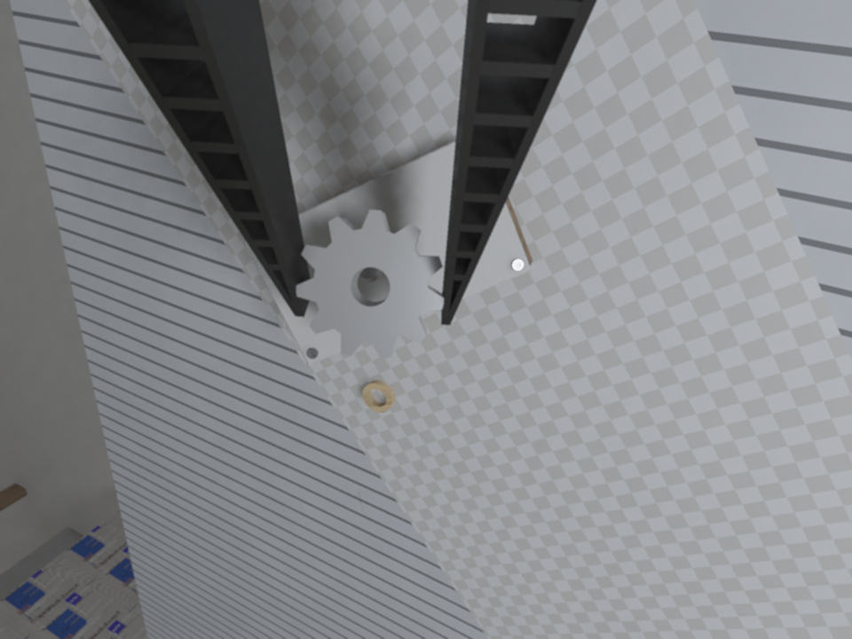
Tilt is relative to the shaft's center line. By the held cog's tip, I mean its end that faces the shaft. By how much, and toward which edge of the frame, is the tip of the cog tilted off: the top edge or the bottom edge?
2.9° toward the bottom edge
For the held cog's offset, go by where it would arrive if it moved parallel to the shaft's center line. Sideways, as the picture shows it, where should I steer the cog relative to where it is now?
Further left
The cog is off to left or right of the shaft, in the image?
Right
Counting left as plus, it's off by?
-6.4 mm
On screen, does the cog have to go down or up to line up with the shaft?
Up
